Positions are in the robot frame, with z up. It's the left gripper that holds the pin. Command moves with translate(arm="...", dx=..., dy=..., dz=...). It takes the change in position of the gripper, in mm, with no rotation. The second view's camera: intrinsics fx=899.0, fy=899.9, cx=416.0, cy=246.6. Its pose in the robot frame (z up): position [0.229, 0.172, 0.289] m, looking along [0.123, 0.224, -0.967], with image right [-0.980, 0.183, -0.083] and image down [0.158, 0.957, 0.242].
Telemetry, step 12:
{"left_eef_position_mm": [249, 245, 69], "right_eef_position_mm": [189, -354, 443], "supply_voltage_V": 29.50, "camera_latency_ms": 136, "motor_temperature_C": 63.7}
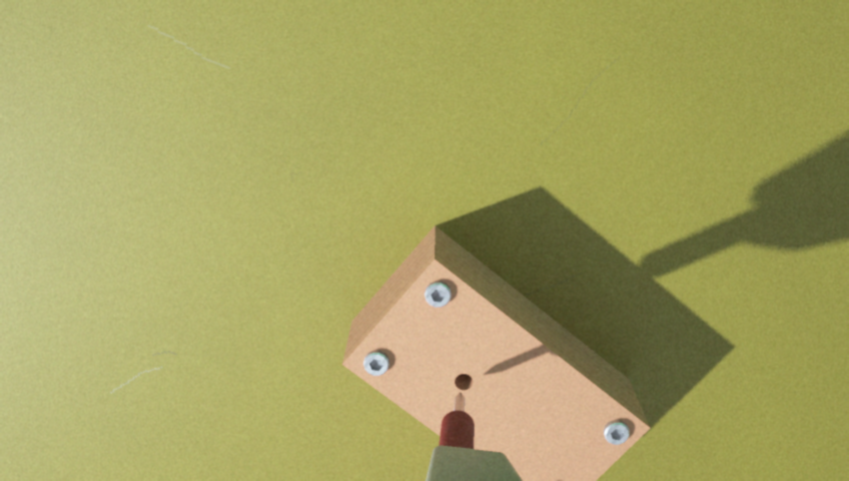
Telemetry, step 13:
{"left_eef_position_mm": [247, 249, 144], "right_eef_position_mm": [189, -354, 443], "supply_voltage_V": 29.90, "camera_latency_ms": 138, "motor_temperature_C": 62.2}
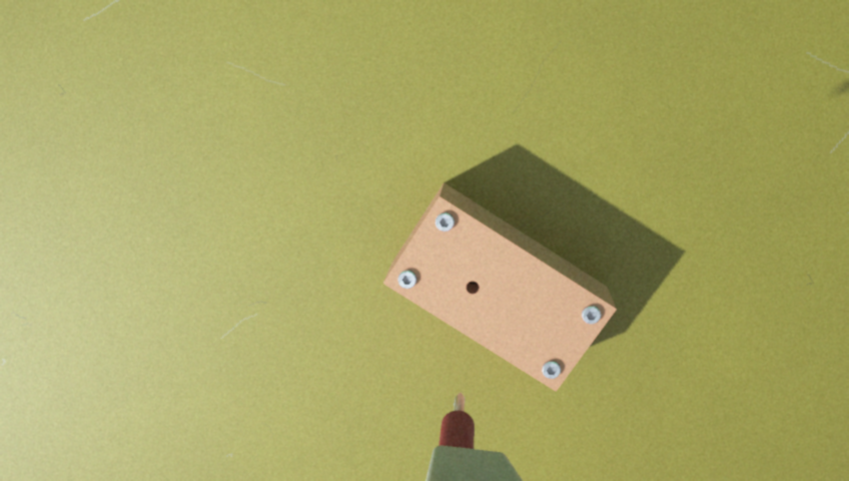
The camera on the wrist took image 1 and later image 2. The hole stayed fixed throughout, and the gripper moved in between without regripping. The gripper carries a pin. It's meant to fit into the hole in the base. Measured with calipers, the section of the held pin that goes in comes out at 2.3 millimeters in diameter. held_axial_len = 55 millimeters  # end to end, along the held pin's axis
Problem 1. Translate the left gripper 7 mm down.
translate(arm="left", dx=0, dy=0, dz=-7)
